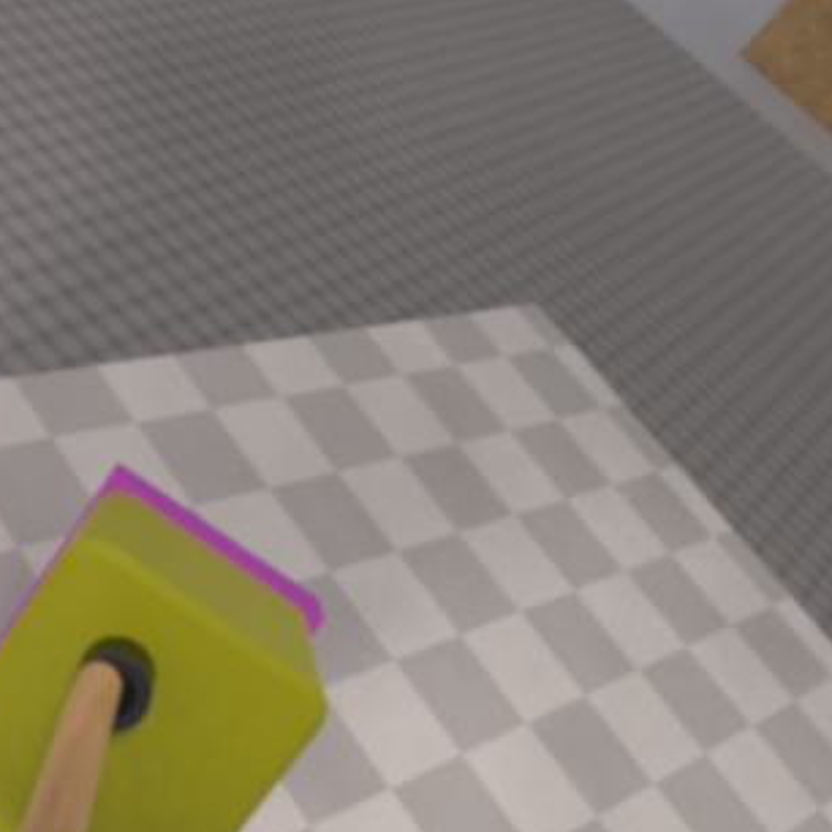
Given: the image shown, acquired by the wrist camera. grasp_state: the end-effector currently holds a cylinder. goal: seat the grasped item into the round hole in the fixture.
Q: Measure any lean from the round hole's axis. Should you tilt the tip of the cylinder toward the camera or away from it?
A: away
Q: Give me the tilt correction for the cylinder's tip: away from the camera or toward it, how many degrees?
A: Away from the camera, 3°
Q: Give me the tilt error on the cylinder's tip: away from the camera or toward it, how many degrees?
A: Toward the camera, 3°
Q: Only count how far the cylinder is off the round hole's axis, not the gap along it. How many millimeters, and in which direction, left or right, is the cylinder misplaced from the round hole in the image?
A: 1.9 mm, left
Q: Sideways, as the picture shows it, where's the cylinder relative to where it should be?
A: Too far left
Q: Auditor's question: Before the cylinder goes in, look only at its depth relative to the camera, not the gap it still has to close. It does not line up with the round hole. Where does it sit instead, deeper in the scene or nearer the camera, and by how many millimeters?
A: Nearer the camera, 3.9 mm
